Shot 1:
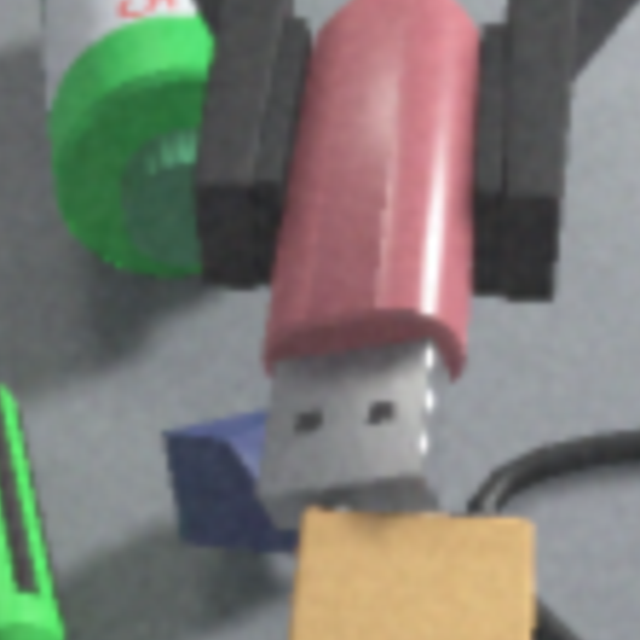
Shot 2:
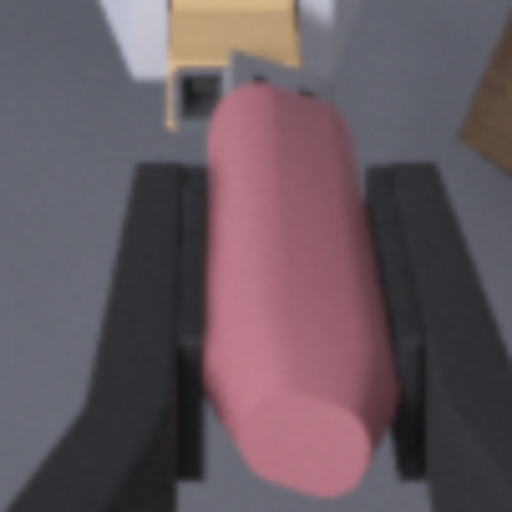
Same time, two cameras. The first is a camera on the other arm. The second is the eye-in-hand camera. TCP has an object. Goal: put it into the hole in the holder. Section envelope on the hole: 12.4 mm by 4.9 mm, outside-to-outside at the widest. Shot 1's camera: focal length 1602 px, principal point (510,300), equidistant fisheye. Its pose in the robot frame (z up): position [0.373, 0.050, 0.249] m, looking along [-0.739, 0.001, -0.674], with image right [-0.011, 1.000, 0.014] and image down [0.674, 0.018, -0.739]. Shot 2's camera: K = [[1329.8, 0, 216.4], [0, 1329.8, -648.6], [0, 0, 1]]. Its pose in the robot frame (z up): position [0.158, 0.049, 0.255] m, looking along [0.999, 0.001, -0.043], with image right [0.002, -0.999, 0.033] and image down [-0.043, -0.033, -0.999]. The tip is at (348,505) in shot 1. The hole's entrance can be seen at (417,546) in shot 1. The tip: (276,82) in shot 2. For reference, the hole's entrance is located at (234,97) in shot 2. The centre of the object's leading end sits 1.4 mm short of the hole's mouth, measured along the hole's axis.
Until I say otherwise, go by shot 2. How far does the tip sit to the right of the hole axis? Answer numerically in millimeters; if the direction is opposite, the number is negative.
5

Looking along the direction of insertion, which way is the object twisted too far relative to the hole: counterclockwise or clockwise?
clockwise

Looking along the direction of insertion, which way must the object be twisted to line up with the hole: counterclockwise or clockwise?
counterclockwise

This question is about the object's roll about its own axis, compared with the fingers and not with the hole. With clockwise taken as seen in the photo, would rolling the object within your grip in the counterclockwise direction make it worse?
No

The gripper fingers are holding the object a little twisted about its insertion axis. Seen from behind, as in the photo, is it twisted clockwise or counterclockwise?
Clockwise

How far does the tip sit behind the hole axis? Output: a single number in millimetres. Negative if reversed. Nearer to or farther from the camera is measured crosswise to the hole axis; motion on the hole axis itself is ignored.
-2

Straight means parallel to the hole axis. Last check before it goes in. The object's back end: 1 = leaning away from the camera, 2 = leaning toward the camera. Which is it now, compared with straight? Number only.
2

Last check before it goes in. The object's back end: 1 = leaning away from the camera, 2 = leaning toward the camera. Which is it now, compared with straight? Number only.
2

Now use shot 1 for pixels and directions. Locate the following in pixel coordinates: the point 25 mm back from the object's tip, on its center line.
(375,235)

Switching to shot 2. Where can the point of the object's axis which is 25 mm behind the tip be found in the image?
(286,213)

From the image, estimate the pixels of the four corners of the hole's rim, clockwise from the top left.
(179,75), (289,76), (289,118), (179,118)

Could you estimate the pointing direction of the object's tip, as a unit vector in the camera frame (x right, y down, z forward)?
[0.01, 0.06, 1.00]

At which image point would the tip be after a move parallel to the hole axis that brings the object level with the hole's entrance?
(275,75)

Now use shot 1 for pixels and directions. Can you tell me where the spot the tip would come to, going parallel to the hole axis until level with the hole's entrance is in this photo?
(346,521)
